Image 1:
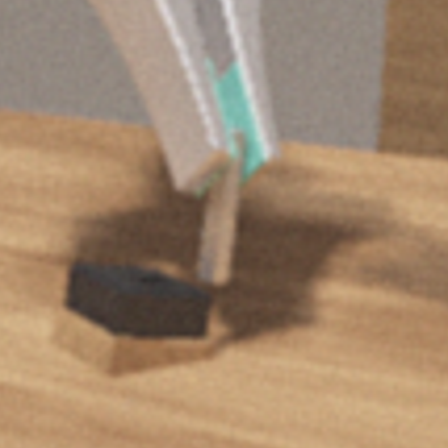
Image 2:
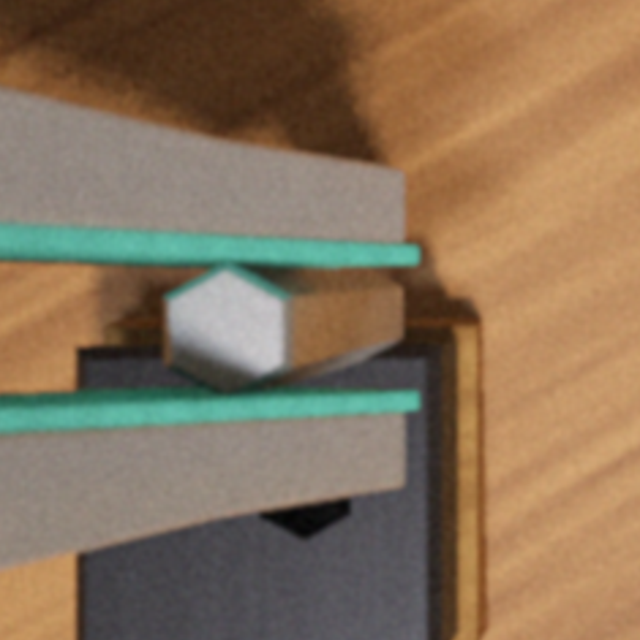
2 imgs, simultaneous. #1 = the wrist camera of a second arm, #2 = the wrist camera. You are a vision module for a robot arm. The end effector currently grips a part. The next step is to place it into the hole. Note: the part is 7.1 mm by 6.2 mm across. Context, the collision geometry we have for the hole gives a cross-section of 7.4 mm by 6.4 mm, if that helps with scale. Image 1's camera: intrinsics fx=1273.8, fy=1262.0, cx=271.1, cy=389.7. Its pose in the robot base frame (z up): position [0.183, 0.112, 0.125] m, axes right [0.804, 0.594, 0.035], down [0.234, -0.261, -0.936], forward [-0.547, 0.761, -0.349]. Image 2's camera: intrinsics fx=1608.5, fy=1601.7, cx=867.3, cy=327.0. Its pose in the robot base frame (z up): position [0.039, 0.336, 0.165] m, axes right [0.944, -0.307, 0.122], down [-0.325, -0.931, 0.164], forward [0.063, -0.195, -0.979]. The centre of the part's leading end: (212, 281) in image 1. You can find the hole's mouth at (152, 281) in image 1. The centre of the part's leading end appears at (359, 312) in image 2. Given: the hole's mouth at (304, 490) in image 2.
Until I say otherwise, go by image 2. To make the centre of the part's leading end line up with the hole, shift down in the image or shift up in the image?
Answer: down

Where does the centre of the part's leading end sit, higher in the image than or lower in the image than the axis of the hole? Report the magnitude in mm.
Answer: higher, 12.8 mm

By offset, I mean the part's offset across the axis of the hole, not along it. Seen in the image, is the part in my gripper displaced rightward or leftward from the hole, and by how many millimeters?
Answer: Rightward, 4.1 mm

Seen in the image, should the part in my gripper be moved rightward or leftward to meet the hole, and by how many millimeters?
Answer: Leftward, 4.1 mm

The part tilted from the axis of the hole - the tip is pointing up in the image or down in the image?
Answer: up

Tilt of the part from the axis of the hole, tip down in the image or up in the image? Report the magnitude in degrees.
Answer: up, 2°

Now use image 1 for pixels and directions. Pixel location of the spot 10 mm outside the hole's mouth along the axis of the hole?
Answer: (159, 236)

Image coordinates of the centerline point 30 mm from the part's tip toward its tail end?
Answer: (229, 146)

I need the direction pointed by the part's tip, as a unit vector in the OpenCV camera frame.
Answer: [-0.13, 0.95, 0.28]

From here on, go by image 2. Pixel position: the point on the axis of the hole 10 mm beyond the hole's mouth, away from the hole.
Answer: (270, 505)

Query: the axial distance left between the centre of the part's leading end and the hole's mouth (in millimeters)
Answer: 1.5 mm

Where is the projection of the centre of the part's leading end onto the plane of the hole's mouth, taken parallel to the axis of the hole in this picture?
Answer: (363, 312)

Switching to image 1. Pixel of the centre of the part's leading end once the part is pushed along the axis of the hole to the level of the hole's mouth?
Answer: (211, 287)

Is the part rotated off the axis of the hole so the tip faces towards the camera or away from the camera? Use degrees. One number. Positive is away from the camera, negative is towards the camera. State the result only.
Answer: 1
